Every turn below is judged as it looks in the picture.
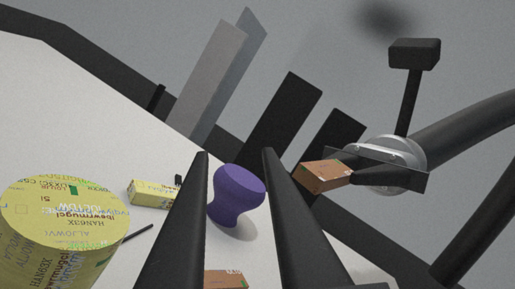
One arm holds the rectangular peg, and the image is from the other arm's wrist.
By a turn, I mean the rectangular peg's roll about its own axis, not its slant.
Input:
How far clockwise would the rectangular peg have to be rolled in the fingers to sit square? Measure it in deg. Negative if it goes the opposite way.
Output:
-20

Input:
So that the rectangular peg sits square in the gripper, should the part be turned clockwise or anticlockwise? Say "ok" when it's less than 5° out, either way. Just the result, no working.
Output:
anticlockwise
